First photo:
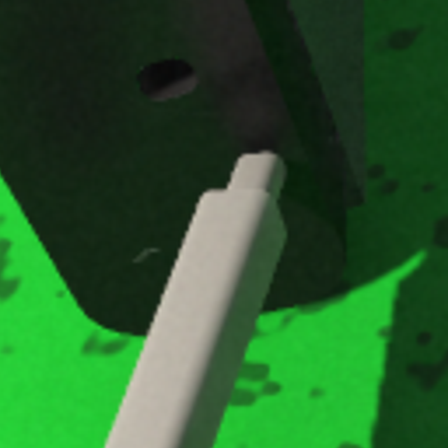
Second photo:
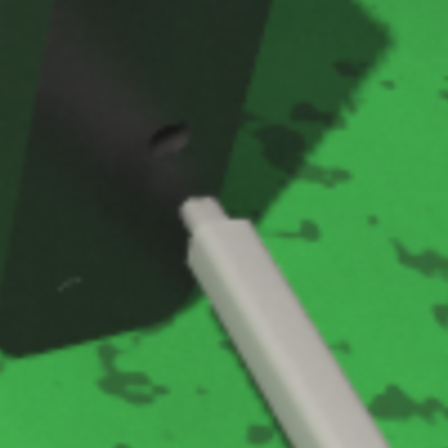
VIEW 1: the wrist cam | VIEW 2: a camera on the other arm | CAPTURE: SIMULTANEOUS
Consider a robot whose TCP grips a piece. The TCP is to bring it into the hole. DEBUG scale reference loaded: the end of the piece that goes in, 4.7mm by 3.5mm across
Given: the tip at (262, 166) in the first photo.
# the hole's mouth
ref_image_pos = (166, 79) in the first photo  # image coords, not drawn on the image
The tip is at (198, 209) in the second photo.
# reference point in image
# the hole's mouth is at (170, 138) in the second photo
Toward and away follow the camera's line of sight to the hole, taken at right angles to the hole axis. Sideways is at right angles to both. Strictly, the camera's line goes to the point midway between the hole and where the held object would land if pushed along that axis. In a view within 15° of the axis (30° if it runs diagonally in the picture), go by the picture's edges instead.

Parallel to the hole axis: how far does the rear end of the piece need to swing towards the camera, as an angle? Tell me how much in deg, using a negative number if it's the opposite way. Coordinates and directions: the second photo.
-12
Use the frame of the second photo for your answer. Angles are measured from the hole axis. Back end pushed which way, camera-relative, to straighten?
Away from the camera.
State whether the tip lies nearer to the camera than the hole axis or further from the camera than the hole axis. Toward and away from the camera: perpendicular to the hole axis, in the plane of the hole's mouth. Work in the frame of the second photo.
Further
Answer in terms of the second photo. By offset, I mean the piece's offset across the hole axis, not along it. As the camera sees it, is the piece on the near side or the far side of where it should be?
the far side
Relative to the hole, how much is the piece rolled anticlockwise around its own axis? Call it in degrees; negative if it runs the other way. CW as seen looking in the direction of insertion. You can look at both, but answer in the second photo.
-2
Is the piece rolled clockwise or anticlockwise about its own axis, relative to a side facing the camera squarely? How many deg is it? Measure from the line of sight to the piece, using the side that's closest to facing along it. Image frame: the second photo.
Can't tell exactly from this view: somewhere between 71° clockwise and 28° clockwise. I'd look again from closer, or from another side.
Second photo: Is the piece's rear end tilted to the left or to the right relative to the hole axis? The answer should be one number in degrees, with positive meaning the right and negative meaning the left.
-5
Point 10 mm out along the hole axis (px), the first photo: (160, 157)
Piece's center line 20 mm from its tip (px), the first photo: (206, 318)
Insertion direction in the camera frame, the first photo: [0.08, -0.85, 0.52]
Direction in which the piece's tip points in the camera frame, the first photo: [0.30, -0.80, 0.52]
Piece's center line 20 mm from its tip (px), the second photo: (259, 310)
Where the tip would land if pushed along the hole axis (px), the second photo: (192, 201)
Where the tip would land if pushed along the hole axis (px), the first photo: (262, 155)
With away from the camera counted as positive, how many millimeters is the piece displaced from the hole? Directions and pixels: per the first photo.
9 mm
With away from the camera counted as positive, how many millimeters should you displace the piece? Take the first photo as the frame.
-9 mm
